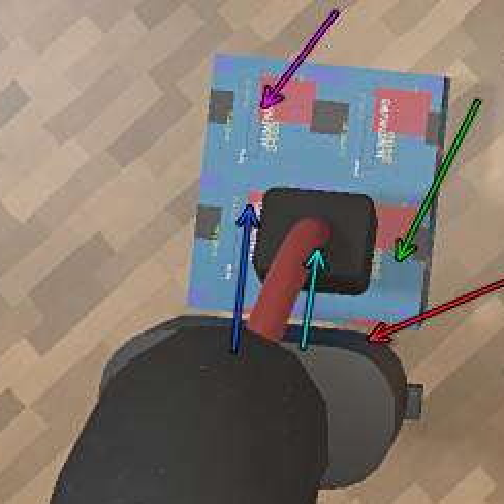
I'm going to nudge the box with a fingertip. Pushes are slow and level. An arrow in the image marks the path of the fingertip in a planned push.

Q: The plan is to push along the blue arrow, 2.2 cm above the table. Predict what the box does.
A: It slides, and turns clockwise by about 20° (seen from above).
